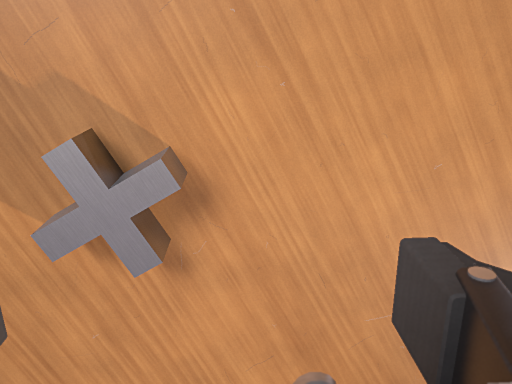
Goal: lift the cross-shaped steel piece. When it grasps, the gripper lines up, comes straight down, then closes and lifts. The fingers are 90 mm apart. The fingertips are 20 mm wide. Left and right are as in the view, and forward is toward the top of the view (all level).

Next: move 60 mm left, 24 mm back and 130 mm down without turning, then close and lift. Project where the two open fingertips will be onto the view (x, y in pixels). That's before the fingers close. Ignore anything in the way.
(25, 203) and (194, 198)

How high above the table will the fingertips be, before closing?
20 mm

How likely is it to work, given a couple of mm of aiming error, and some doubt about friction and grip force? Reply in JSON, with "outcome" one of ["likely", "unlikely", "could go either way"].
{"outcome": "likely"}

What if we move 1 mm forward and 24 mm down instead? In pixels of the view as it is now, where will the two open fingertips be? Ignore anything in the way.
(45, 245) and (365, 235)

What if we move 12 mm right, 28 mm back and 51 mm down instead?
(125, 285) and (370, 276)
